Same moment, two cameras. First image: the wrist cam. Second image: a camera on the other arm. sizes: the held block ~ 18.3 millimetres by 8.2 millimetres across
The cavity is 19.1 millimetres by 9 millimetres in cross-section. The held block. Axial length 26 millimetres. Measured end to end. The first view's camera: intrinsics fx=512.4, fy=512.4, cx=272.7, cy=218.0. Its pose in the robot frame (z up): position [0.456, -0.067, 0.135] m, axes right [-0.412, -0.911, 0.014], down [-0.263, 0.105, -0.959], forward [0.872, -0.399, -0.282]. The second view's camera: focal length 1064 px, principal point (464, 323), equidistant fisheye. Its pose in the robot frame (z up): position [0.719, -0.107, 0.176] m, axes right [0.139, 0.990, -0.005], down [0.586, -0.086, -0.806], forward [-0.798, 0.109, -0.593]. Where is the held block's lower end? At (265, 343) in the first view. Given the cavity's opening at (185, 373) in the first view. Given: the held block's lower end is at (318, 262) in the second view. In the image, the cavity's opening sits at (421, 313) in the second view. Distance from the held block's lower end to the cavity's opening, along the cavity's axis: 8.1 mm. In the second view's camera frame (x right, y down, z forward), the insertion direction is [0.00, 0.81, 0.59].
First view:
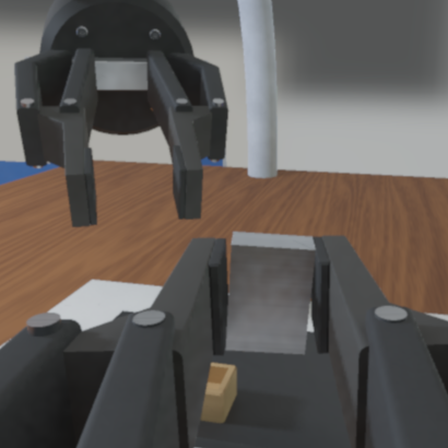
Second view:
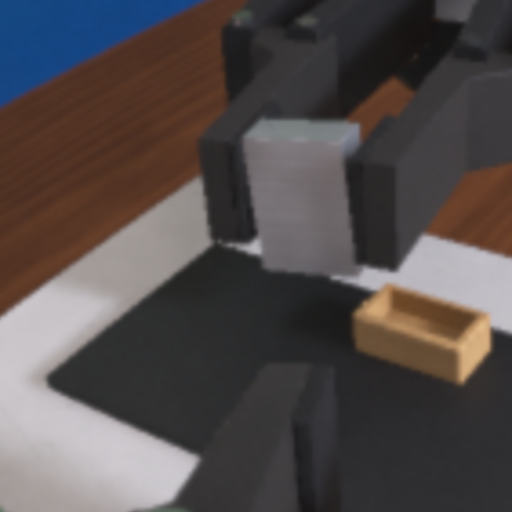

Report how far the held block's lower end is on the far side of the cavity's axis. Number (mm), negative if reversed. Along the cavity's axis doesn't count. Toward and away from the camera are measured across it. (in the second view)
6.8

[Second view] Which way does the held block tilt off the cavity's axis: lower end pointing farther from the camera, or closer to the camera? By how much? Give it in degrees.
closer, 3 degrees

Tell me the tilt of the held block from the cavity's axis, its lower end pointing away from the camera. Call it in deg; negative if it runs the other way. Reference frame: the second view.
-3

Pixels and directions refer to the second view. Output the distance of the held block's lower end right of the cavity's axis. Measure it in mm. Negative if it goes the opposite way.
-18.0

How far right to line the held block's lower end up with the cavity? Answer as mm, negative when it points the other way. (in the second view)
18.0

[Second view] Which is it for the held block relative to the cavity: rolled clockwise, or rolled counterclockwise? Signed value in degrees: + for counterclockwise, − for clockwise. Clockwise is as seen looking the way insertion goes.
12

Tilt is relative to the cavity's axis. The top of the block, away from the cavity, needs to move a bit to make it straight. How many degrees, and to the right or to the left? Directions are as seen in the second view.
3° to the right
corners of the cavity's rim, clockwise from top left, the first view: (156, 358), (228, 368), (217, 389), (140, 378)
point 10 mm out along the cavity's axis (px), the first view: (184, 336)
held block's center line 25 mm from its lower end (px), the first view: (272, 245)
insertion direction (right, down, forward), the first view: [-0.01, 0.96, 0.28]
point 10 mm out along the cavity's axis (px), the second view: (419, 267)
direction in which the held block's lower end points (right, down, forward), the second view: [0.05, 0.83, 0.56]
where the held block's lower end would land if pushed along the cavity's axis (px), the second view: (322, 299)
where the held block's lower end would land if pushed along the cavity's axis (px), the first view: (265, 372)
